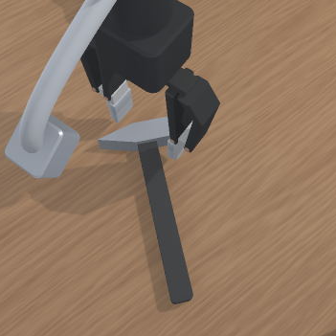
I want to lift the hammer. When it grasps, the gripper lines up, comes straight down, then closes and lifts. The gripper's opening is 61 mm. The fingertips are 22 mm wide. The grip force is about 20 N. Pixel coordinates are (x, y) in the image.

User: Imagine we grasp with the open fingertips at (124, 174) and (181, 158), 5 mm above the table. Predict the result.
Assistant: It's held firmly, and lifts cleanly.
